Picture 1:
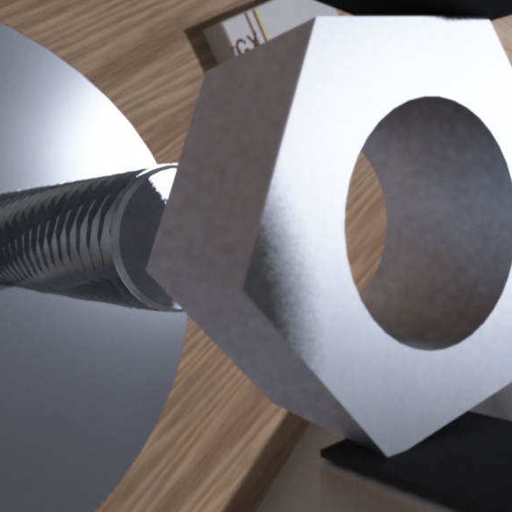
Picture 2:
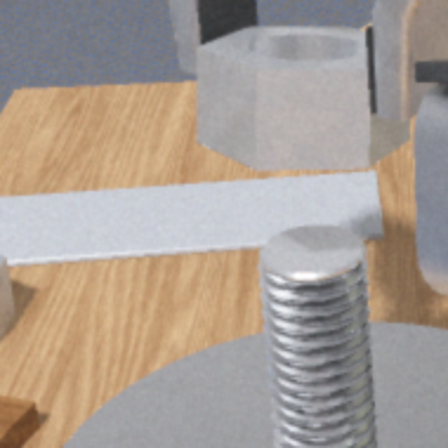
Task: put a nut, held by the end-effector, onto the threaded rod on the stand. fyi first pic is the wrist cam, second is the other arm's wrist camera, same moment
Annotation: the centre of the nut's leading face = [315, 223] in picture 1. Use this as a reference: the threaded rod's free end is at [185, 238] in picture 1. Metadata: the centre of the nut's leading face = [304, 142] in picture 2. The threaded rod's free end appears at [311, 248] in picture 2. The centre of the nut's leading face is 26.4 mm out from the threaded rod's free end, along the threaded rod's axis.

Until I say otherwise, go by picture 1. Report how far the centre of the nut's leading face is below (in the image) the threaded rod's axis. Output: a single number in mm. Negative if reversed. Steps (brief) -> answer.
Leading end at [315, 223], threaded rod at [185, 238]
Gap along the axis ≈ 26.4 mm
Pushed straight on, it lands at [196, 227]
Its miss has a component of 11.1 px up in the image
Scale that way ≈ 6.4 px/mm
Offset = 11.1 / 6.4 = 1.7 mm
Final answer: -1.7
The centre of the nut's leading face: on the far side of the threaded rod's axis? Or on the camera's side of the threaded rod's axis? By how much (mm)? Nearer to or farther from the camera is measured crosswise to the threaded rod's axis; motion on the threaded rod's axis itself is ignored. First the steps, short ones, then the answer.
Picture 1: leading end at [315, 223], threaded rod at [185, 238]
Picture 2: leading end at [304, 142], threaded rod at [311, 248]
Let g be the gap along the axis, d the offset away from picture 1's camera, and s the offset downward in picture 1
s ≈ -1.7 mm
In picture 1 it looks 15.8 mm out along the axis: 0.54 g + 0.84 d + 0.02 s = 15.8
In picture 2 it looks 22.0 mm out along the axis: 0.88 g - 0.37 d + 0.3 s = 22.0
Solving: g = 26.4 mm, d = 1.9 mm
Final answer: far side, 1.9 mm
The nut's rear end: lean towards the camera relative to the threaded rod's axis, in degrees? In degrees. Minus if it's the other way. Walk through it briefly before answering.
Leading end at [315, 223]
20 mm back along its center line: [439, 223]
If it were straight, that would be at [458, 219]
The difference has a component of 17.4 px towards the camera
At about 5.38 px/mm, that's 17.4 / 5.38 = 3.2 mm
Its rear end leans asin(3.2 / 20) = 9° that way, so its leading end points away from the camera
Final answer: +9
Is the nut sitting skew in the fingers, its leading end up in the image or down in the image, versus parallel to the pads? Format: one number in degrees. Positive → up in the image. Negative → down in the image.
+1
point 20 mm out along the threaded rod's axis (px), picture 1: [270, 237]
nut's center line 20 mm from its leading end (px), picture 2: [306, 48]
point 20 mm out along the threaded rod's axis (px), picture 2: [305, 164]
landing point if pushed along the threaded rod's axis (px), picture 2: [312, 254]
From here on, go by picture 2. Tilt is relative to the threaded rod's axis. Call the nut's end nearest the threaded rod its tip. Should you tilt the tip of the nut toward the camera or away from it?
away
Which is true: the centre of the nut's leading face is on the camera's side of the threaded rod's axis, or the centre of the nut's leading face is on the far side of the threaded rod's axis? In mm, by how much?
camera's side, 2.6 mm
